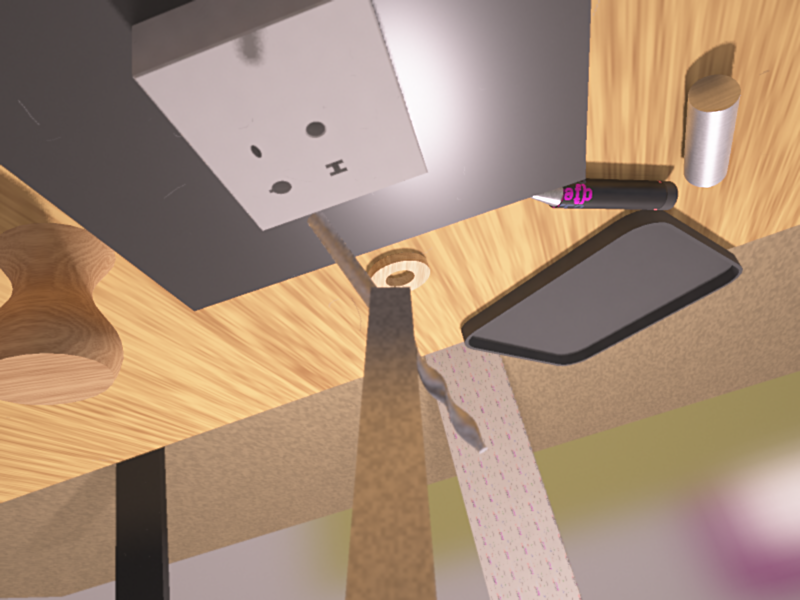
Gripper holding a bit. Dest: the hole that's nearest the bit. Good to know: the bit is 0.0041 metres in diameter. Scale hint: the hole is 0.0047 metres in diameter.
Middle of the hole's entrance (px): (315, 129)
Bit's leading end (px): (314, 216)
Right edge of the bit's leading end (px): (321, 213)
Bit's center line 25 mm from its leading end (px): (375, 301)
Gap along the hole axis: 24.8 mm
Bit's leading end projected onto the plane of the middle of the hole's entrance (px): (299, 136)
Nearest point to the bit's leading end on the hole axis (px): (332, 210)
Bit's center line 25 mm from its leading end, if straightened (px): (333, 314)
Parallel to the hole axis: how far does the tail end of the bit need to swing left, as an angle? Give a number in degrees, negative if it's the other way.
21
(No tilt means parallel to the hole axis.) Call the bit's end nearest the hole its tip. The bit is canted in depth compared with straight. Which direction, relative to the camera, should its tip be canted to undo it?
Away from the camera
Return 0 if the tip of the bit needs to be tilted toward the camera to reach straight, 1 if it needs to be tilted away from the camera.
1
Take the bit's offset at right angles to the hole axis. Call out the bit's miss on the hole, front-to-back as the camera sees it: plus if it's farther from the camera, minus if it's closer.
+1.1 mm
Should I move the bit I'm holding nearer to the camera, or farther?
I should move it nearer.
